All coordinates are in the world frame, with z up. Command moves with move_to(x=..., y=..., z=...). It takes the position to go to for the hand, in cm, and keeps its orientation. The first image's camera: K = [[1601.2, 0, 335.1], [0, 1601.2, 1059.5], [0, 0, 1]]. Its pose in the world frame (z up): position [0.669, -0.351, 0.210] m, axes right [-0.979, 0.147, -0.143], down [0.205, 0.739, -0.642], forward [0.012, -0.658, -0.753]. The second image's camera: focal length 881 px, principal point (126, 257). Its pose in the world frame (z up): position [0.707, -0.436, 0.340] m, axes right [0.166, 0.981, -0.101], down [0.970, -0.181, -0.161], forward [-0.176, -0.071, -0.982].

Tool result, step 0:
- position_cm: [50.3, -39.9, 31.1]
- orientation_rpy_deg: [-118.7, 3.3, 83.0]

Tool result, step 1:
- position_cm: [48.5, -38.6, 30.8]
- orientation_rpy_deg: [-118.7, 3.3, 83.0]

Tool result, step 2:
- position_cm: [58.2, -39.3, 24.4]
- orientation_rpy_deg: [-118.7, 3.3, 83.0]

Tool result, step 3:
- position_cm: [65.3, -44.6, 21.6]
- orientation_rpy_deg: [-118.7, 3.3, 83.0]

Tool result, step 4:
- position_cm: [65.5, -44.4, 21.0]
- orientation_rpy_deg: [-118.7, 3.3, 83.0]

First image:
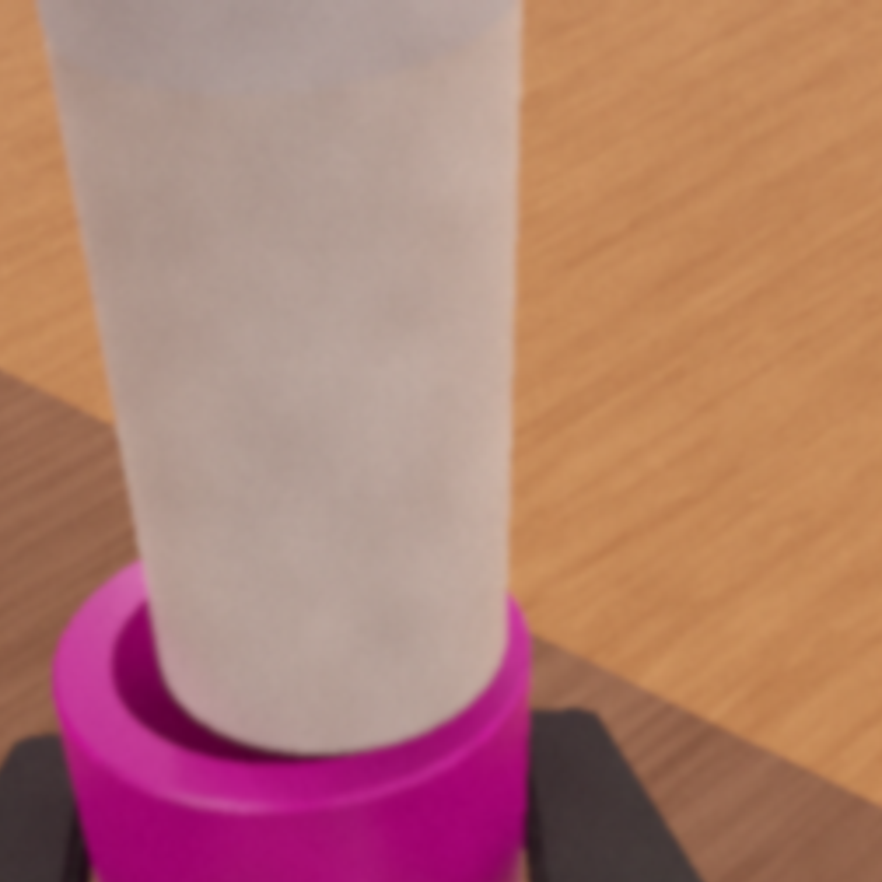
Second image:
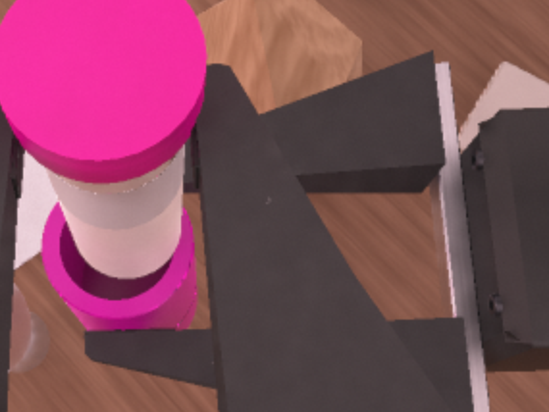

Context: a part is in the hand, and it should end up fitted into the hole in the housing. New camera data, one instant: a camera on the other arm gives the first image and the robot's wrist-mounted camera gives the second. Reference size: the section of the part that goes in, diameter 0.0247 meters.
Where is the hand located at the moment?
[65.5, -44.4, 21.0]
